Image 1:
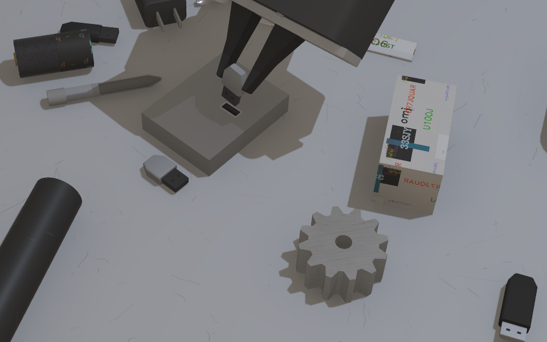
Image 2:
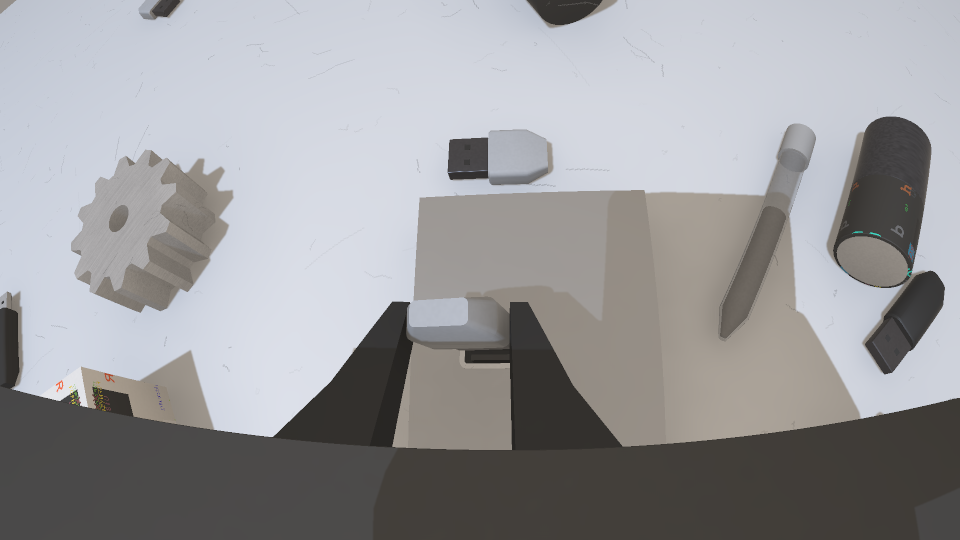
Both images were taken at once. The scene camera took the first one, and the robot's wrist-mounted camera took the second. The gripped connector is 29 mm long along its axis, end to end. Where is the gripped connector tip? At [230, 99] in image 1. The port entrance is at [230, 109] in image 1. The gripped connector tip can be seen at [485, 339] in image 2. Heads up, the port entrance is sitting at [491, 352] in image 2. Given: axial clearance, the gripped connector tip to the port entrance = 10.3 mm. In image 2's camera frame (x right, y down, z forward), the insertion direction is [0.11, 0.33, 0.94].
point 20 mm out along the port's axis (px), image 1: [231, 87]
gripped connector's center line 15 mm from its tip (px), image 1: [234, 84]
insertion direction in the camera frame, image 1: [-0.05, 0.64, 0.76]
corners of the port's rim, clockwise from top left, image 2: [465, 342], [517, 342], [517, 363], [464, 363]
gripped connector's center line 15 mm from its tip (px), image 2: [464, 327]
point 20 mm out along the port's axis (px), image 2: [481, 335]
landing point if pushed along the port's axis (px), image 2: [490, 348]
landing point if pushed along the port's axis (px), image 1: [230, 110]

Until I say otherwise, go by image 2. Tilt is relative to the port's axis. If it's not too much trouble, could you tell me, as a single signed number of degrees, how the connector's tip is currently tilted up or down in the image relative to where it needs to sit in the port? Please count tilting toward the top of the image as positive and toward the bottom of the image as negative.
+2°

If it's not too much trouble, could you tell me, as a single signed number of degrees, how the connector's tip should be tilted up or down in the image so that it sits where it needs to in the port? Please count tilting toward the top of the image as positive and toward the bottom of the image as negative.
-2°

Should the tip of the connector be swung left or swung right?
It should be swung left.

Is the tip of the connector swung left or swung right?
It's swung right.

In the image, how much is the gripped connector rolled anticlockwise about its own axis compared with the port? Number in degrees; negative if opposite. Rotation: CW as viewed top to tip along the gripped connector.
0

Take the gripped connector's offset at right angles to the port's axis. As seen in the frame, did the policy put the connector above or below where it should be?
Above

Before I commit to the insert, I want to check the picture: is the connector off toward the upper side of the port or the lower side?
It's off toward the upper side in the picture.

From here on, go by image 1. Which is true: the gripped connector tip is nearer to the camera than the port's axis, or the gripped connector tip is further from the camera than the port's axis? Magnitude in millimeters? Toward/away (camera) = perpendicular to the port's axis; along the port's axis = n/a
nearer, 1.0 mm
